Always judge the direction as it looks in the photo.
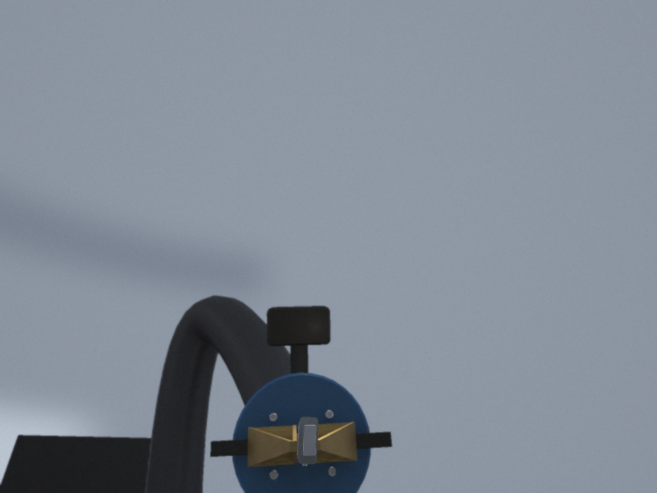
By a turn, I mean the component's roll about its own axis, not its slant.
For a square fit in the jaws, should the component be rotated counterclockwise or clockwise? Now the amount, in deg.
Counterclockwise, 5 degrees
